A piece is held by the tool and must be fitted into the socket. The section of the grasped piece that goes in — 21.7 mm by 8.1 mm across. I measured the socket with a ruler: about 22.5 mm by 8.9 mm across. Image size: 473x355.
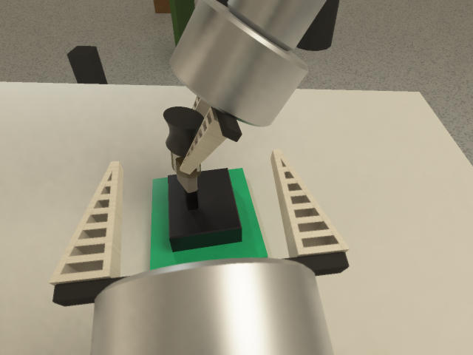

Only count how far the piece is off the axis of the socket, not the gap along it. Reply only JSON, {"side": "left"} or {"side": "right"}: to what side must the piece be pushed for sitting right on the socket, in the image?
{"side": "right"}
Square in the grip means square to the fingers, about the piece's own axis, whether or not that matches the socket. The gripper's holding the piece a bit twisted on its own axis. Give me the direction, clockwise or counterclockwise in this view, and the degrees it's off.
Counterclockwise, 22°
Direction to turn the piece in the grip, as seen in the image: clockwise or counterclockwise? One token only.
clockwise
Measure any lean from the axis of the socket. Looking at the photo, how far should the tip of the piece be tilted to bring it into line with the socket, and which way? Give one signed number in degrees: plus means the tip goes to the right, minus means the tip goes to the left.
5°
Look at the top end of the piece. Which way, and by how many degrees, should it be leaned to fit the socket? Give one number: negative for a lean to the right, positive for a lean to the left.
+5°
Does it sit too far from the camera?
Yes.
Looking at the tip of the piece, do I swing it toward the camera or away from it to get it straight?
Away
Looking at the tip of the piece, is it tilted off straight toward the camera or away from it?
Toward
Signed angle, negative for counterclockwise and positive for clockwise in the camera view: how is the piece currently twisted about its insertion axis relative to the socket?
-22°
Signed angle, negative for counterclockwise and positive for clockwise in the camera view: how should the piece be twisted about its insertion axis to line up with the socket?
22°
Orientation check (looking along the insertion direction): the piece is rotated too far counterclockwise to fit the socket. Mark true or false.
True
